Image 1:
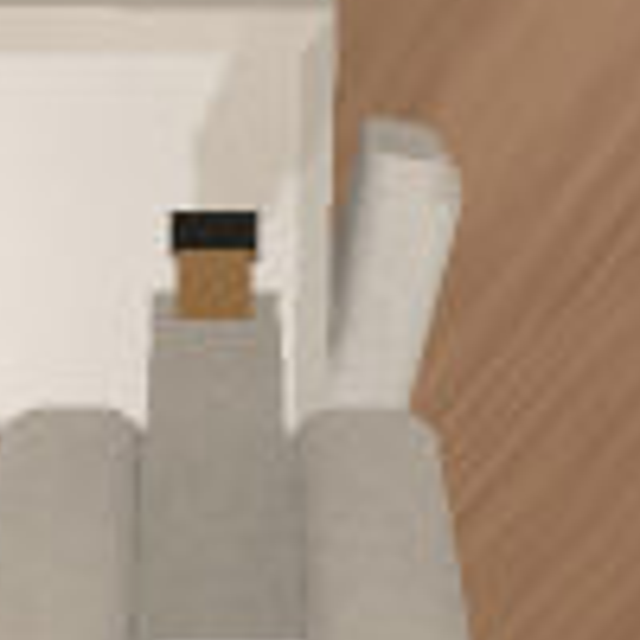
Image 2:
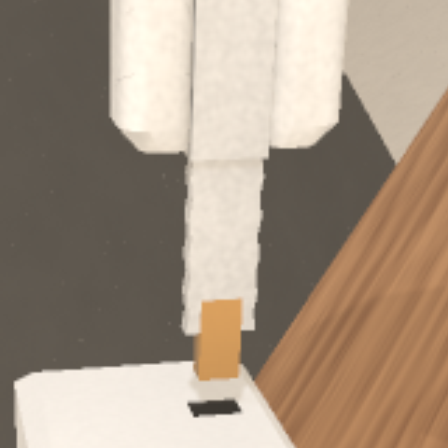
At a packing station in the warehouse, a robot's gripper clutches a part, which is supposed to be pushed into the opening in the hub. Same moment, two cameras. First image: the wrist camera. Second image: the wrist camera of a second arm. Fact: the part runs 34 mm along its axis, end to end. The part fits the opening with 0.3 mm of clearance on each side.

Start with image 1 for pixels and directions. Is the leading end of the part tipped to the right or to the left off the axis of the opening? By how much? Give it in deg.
0°
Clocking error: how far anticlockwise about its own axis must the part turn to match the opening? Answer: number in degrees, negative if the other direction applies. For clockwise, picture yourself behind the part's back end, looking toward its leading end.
0
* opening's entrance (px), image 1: [213, 236]
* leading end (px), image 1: [214, 265]
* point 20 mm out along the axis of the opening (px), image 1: [216, 440]
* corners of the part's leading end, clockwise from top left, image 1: [177, 247], [251, 247], [250, 282], [177, 282]
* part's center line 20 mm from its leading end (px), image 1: [216, 479]
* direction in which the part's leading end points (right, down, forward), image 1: [-0.01, -0.37, 0.93]
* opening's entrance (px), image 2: [214, 407]
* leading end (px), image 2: [216, 374]
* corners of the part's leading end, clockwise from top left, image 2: [193, 371], [233, 368], [238, 378], [198, 381]
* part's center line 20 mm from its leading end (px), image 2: [225, 152]
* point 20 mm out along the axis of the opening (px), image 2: [223, 190]
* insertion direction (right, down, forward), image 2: [-0.01, 0.92, 0.40]
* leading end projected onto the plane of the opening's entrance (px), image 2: [214, 407]
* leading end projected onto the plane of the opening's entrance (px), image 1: [213, 236]
